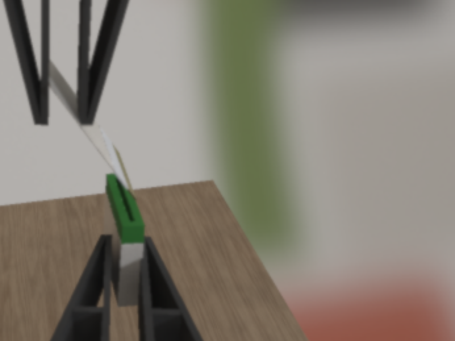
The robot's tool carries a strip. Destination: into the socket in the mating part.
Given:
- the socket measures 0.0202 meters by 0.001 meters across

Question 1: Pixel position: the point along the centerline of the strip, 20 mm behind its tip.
(84, 117)
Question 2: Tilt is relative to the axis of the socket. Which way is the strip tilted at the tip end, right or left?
Right
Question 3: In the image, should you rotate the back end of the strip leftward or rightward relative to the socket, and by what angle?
Rightward, 31°
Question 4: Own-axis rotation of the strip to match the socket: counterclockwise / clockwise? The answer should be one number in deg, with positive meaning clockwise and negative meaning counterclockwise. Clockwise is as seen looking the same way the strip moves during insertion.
0
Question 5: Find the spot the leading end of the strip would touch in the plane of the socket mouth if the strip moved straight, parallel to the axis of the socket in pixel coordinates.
(125, 201)
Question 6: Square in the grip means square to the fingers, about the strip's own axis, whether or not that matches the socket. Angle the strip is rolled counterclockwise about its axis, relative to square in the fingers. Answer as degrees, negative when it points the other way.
8
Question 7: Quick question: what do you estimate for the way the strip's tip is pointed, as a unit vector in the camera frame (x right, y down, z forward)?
[0.49, 0.70, 0.51]
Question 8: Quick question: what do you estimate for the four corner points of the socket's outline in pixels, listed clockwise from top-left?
(115, 177), (118, 177), (134, 220), (129, 220)
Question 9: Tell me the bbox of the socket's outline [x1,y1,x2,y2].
[115, 177, 134, 220]
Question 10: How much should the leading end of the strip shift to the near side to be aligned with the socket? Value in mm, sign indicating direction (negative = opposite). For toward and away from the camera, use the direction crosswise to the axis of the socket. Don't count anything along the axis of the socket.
-2
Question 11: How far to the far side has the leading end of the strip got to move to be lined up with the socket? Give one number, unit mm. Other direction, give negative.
2
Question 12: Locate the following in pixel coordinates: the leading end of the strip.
(126, 175)
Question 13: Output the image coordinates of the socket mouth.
(124, 197)
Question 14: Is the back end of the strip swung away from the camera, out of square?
No
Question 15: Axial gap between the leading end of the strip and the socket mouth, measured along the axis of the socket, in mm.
7 mm
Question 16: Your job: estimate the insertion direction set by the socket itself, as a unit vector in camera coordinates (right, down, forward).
[-0.04, 0.92, 0.39]
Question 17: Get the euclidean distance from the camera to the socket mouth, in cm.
14.3 cm
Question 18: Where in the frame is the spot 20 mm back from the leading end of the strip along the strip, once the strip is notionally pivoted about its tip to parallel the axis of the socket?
(131, 98)
